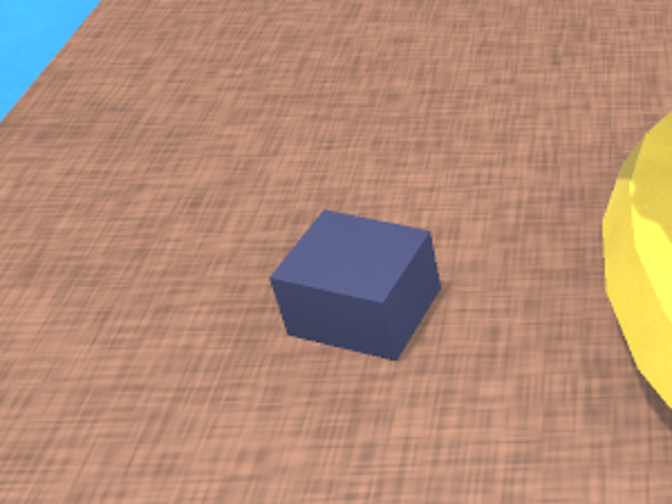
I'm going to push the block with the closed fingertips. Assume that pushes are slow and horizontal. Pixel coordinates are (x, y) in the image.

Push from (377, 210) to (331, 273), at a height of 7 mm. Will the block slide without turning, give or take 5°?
No.
